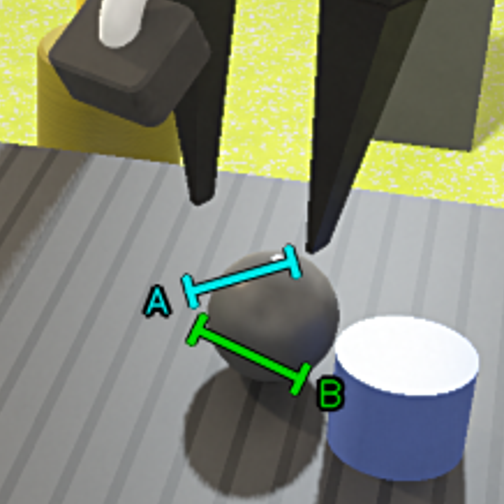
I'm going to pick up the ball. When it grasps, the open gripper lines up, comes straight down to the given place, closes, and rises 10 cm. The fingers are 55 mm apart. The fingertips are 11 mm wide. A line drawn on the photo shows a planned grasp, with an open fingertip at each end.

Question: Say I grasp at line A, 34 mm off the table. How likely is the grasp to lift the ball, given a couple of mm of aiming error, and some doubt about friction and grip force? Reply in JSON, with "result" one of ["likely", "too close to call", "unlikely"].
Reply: {"result": "unlikely"}
